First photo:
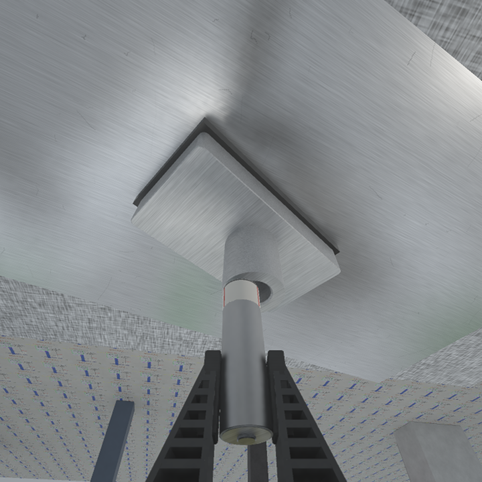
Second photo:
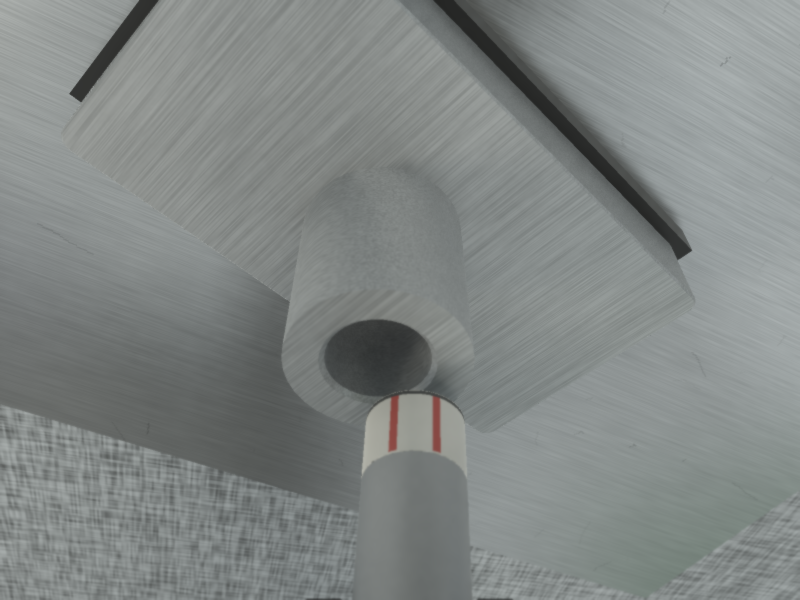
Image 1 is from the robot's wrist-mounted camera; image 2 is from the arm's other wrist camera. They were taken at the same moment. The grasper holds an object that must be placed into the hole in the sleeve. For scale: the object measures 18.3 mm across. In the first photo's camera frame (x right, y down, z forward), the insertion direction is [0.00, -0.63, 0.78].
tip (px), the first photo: [240, 290]
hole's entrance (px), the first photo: [253, 294]
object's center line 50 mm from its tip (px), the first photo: [244, 390]
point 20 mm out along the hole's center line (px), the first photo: [254, 325]
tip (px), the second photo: [415, 421]
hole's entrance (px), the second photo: [378, 363]
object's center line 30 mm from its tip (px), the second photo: [412, 570]
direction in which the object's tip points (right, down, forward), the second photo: [0.03, -0.66, 0.75]
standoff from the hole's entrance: 6 mm
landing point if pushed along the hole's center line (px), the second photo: [414, 399]
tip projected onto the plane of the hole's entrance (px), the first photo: [240, 282]

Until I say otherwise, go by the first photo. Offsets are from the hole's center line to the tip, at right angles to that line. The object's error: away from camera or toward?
Toward the camera.

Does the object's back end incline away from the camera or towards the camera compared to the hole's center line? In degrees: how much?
towards, 1°

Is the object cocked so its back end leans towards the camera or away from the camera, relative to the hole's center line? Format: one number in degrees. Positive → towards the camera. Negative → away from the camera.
1

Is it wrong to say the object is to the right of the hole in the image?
Yes
